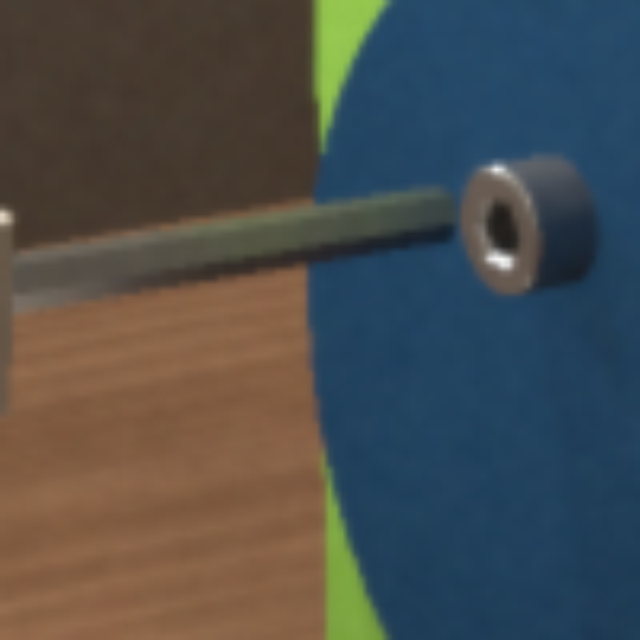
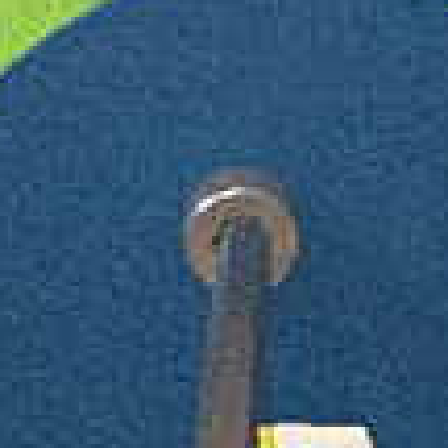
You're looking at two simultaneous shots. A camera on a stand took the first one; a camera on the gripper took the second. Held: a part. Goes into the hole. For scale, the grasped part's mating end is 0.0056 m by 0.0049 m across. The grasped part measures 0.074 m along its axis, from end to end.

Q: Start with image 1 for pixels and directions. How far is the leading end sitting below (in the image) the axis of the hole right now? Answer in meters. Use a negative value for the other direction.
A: -0.003
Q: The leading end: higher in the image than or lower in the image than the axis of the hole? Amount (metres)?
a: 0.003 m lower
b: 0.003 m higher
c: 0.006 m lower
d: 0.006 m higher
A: b
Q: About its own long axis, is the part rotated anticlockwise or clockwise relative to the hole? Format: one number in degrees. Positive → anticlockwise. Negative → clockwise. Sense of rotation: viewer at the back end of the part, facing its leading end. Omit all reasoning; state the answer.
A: -4
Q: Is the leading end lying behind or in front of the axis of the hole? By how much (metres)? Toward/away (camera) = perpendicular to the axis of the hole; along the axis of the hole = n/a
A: In front, 0.001 m
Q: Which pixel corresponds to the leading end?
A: (445, 213)
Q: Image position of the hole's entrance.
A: (497, 231)
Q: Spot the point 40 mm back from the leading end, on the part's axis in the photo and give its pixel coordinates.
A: (103, 269)
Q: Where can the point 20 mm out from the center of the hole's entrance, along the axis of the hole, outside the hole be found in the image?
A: (335, 262)
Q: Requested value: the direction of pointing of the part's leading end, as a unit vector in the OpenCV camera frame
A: [0.88, -0.05, 0.47]
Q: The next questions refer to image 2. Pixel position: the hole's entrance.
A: (242, 245)
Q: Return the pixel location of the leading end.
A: (245, 243)
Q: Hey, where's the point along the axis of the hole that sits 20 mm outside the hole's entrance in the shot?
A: (244, 324)
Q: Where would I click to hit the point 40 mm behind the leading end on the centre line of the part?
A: (230, 436)
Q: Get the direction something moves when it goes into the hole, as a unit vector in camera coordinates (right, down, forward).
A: [0.05, -0.23, 0.97]
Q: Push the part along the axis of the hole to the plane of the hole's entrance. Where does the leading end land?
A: (244, 219)
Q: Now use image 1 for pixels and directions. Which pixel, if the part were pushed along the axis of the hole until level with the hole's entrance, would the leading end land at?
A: (499, 203)
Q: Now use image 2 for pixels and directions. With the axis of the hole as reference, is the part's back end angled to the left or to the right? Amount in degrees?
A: Left, 2 degrees
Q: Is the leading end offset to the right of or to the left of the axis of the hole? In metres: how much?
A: 0.000 m
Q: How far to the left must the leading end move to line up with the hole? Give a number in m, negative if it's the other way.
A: 0.000
